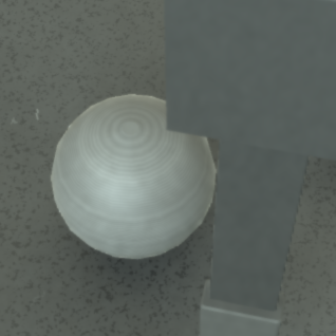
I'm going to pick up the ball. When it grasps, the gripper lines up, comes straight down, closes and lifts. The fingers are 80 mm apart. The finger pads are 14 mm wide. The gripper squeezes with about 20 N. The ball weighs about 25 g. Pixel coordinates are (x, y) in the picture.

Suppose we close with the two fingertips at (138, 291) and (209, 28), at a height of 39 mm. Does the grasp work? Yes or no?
No
